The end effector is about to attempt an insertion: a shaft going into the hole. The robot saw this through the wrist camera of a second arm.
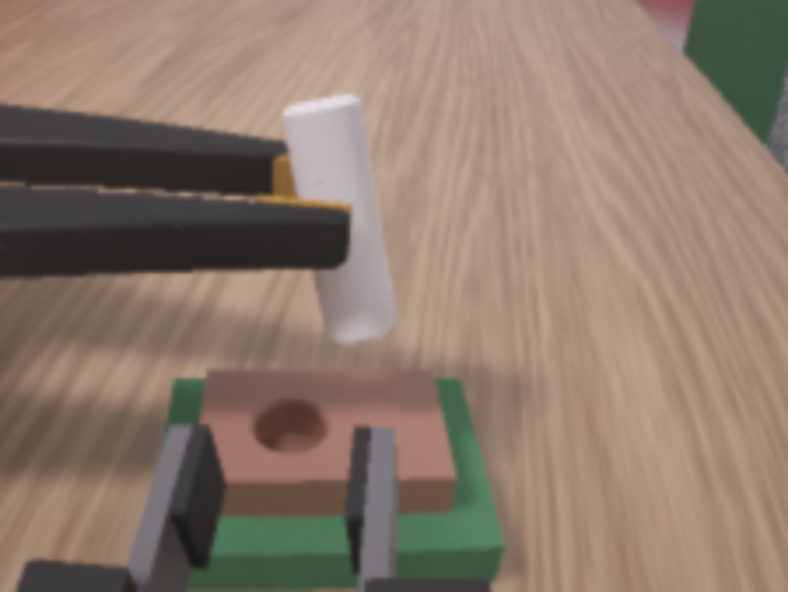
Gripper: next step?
Tilt the shaft's back end 13 deg right and 15 deg toward the camera, pivoting on its tip. Move the shaft 14 mm left and 6 mm toward the camera. Then slide it straight in.
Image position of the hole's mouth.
(290, 425)
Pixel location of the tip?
(362, 331)
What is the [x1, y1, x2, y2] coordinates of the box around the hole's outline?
[254, 401, 326, 450]
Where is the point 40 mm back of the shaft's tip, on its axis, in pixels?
(324, 127)
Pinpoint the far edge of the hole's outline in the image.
(292, 401)
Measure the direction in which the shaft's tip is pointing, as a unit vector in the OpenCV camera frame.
[0.14, 0.91, 0.39]
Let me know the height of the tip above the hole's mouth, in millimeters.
20 mm
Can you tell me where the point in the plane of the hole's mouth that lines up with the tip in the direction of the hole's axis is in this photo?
(357, 409)
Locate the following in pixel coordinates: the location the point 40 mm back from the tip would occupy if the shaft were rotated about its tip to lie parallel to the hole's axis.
(377, 138)
